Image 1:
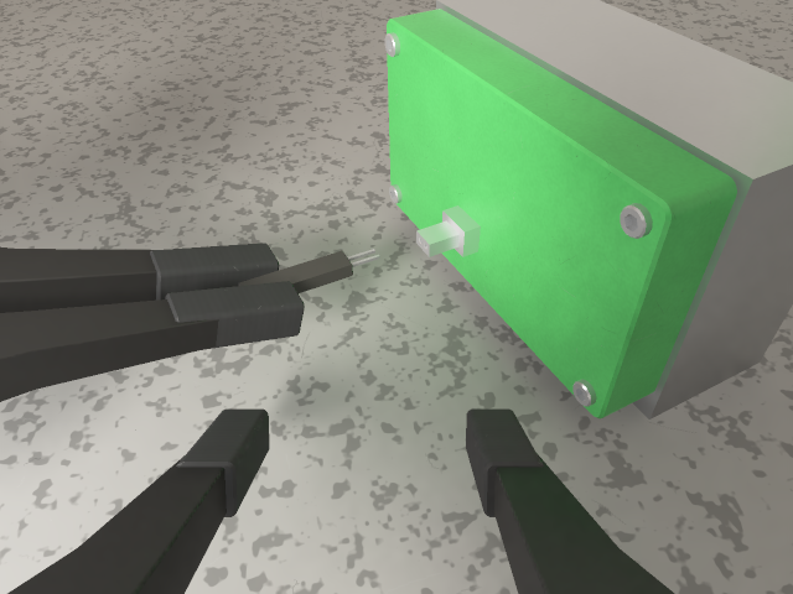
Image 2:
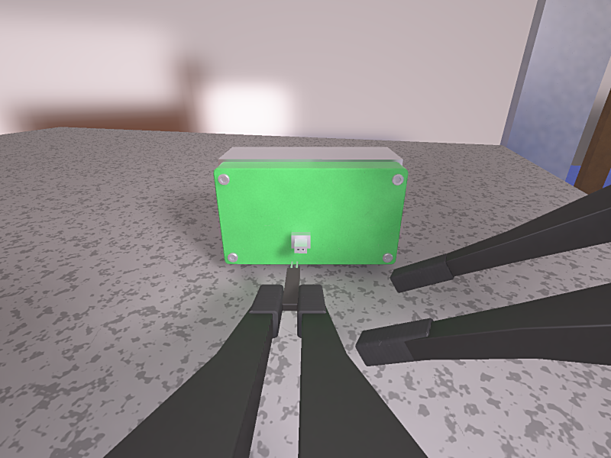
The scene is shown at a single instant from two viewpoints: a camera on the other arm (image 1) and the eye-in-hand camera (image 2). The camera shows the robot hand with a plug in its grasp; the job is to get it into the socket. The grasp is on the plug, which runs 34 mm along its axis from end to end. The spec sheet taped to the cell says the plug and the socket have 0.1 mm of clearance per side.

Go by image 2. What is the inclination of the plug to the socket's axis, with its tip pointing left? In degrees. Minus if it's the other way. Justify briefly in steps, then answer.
Tip at (294,262)
30 mm back along its center line: (290,300)
If it were straight, that would be at (292,301)
The difference has a component of 1.5 px left
At about 2.48 px/mm, that's 1.5 / 2.48 = 0.6 mm
Its tail end leans asin(0.6 / 30) = 1° that way, so its tip points right
Final answer: -1
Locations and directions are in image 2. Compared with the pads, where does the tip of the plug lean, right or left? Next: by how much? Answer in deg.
1° right
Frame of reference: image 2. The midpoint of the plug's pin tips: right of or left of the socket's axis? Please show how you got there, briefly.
Tip at (294,262), socket at (300,249)
Gap along the axis ≈ 11.6 mm
Pushed straight in, it lands at (295,250)
Its miss has a component of 5.1 px left
Scale that way ≈ 1.91 px/mm
Offset = 5.1 / 1.91 = 2.7 mm
Final answer: Left
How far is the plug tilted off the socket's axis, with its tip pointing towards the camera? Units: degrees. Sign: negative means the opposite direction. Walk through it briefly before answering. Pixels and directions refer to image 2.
Tip at (294,262)
30 mm back along its center line: (290,300)
If it were straight, that would be at (292,301)
The difference has a component of 0.1 px closer to the camera
At about 2.0 px/mm, that's 0.1 / 2.0 = 0.0 mm
Its tail end leans asin(0.0 / 30) = 0° that way
Final answer: 0
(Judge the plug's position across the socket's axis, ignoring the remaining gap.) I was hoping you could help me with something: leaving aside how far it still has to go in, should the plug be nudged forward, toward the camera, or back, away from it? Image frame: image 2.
forward
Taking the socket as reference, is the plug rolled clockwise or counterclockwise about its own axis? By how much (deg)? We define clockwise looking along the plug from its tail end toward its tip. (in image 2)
Unclear from this view: somewhere between 18° clockwise and 12° counterclockwise. A closer look or another angle would help.
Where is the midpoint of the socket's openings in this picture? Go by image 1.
(422,243)
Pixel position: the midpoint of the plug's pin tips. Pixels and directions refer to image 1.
(376,253)
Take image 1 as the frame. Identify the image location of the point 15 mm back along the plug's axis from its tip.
(320,271)
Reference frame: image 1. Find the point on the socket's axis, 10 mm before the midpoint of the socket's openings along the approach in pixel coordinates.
(387,256)
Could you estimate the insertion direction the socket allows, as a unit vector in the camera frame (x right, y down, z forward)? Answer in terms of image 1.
[0.89, -0.33, 0.33]
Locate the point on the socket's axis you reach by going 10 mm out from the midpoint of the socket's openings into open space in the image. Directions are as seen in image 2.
(300,259)
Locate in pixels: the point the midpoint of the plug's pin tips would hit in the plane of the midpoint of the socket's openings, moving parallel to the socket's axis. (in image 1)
(417,239)
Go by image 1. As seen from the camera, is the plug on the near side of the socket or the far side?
far
